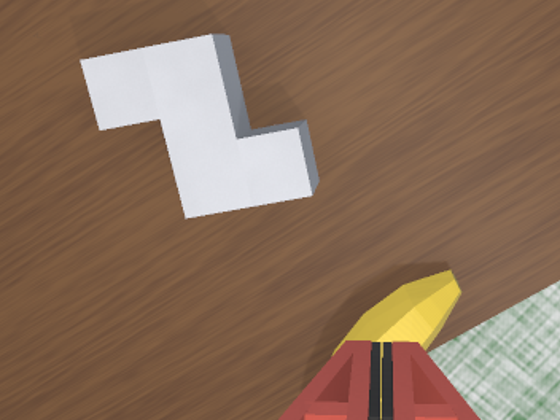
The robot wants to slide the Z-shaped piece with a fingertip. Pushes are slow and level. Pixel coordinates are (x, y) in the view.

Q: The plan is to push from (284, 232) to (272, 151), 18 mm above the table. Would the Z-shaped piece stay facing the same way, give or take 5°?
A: No.
